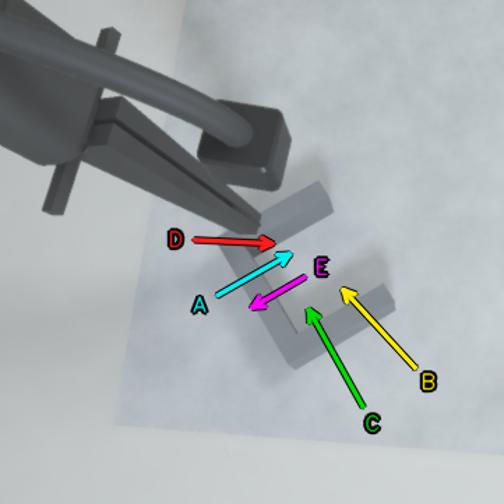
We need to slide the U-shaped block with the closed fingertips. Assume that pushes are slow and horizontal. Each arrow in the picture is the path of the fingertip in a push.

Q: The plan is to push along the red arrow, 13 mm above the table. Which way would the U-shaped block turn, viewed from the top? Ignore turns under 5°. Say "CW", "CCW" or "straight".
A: CW
